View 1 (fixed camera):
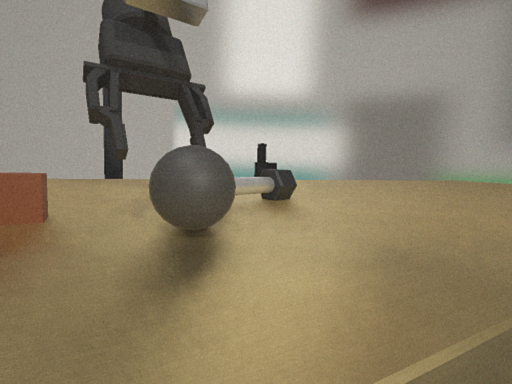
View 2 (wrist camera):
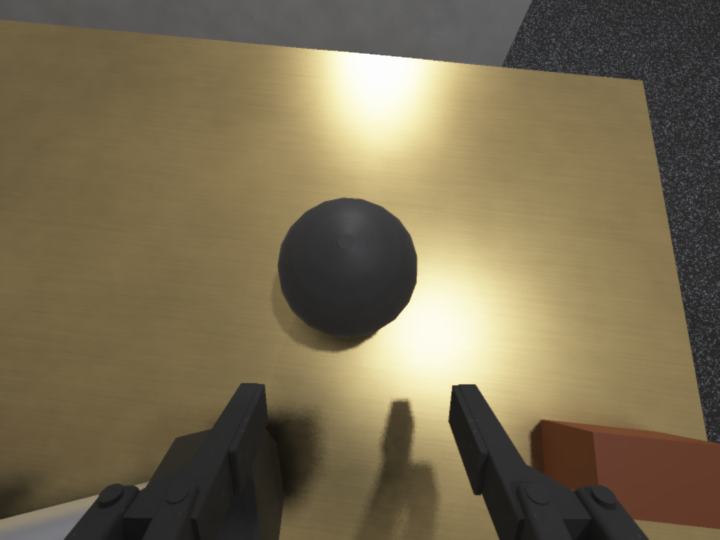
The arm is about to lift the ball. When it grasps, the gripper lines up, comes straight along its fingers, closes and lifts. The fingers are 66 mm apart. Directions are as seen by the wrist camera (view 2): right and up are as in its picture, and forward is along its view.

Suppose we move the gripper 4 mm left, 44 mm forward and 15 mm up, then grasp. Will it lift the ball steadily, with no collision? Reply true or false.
false

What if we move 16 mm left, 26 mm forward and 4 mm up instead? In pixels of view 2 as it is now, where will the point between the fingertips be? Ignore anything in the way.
[322, 369]

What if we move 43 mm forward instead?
[358, 367]

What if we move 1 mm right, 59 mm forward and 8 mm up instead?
[361, 344]

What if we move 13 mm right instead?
[394, 402]
